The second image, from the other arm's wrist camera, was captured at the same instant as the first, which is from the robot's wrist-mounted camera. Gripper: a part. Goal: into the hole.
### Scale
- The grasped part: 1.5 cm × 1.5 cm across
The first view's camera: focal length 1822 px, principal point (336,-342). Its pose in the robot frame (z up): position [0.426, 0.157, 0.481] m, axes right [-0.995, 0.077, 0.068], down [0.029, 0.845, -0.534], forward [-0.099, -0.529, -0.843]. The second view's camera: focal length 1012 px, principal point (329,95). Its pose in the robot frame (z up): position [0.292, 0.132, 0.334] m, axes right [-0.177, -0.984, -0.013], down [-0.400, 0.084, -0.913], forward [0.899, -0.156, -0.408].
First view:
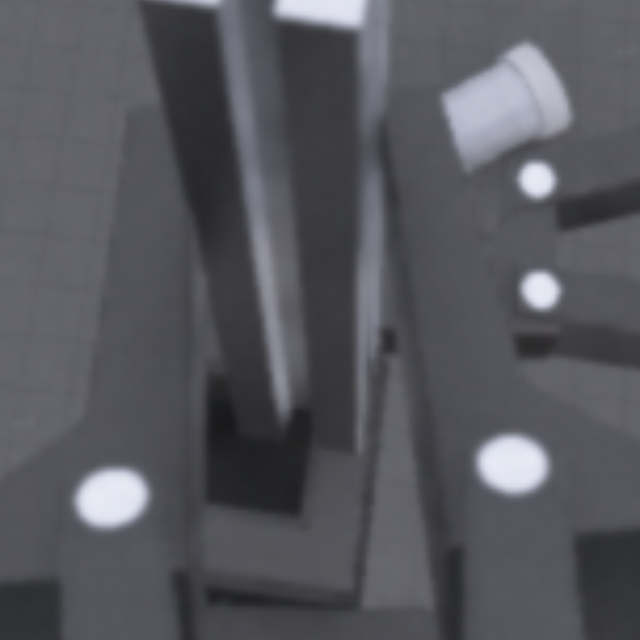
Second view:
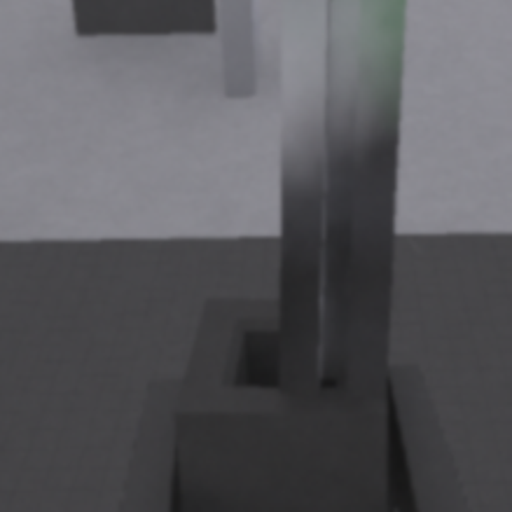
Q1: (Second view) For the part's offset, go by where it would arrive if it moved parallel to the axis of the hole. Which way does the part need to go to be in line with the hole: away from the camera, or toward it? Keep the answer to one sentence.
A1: It needs to go away from the camera.
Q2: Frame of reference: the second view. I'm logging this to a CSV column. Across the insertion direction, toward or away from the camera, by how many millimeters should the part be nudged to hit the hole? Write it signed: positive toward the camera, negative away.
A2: -7.1
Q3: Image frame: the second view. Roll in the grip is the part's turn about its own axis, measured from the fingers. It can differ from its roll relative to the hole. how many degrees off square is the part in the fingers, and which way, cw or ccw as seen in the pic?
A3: 14° cw
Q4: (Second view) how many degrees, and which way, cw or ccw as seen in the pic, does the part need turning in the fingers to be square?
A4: 14° ccw
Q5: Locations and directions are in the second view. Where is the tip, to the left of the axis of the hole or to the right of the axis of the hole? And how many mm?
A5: 7.1 mm right
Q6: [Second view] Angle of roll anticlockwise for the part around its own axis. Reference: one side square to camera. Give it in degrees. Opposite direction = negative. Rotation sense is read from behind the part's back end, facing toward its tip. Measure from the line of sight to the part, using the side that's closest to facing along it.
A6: -3
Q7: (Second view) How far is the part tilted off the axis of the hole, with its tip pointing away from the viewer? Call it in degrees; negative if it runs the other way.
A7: -1
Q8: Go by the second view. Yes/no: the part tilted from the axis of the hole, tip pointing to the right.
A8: No
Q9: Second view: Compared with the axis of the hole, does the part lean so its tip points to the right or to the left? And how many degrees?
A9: 2 degrees left
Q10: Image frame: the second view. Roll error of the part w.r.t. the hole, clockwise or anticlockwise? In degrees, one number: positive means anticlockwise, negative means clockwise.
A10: -2
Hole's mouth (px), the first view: (249,441)
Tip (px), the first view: (309,382)
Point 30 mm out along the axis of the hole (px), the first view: (239,394)
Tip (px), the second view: (336,365)
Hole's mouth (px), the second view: (288,350)
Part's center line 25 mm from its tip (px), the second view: (340,211)
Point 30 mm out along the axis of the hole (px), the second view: (281,172)
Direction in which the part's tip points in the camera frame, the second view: [-0.02, 0.94, 0.33]
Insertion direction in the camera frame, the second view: [0.02, 0.94, 0.35]
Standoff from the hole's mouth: 2.0 mm
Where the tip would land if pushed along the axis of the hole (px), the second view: (336,377)
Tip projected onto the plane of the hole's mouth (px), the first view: (309,385)
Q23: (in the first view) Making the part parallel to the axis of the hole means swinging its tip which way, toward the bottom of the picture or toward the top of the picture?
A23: Up
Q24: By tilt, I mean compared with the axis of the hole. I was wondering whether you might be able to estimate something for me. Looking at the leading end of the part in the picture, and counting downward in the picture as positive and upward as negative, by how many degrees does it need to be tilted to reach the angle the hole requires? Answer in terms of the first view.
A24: -2°
